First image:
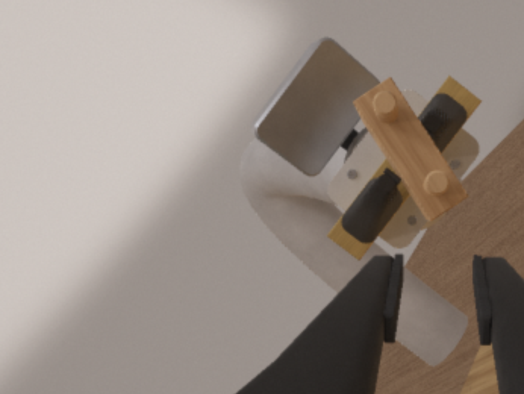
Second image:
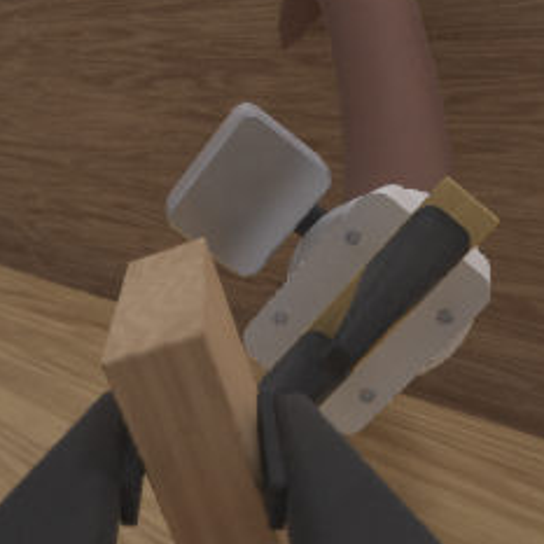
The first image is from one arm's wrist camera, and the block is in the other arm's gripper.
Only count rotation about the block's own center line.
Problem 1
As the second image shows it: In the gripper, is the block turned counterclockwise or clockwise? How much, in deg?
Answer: Counterclockwise, 19 degrees
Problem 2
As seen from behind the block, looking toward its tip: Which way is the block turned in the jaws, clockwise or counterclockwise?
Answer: Counterclockwise
